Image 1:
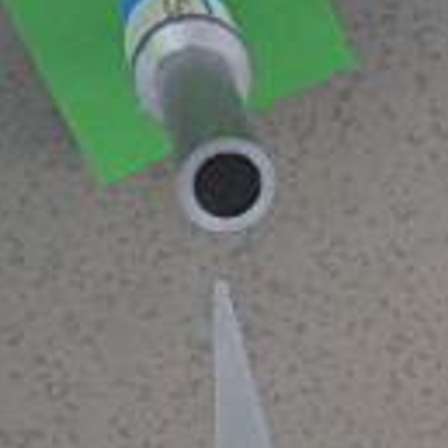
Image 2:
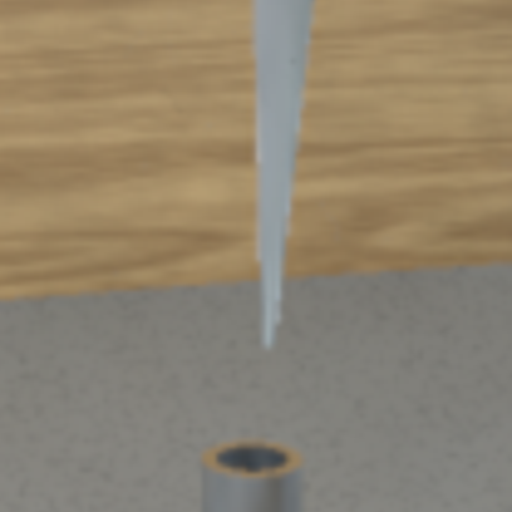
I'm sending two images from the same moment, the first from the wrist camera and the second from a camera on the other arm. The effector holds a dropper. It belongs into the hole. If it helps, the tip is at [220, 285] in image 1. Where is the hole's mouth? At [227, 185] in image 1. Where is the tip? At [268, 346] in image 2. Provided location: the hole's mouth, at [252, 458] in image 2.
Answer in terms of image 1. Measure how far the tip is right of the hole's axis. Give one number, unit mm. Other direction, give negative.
-4.2

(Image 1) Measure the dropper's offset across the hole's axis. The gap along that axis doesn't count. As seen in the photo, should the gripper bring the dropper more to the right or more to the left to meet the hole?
It should bring it more to the right.

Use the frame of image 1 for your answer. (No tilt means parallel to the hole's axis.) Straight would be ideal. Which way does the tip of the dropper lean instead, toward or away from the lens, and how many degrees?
Toward the lens, 7°

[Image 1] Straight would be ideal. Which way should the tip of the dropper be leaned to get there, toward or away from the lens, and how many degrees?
Away from the lens, 7°

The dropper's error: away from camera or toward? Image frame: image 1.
Away from the camera.

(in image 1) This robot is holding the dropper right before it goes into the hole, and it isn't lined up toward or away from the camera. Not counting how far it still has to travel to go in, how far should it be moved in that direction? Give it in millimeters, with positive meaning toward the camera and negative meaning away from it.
+6.9 mm

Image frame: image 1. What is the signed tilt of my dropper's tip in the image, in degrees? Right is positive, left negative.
4°

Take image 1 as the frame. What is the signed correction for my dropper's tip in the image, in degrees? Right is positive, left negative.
-4°
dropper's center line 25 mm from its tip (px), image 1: [240, 429]
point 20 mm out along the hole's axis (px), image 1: [249, 251]
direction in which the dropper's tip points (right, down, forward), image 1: [-0.08, -0.37, 0.93]
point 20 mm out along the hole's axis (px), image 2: [255, 299]
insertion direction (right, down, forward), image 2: [-0.03, 0.91, 0.41]
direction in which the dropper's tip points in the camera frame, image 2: [-0.05, 0.96, 0.28]
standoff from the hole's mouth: 11.7 mm
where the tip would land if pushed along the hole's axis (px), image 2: [266, 436]
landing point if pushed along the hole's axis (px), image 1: [209, 244]
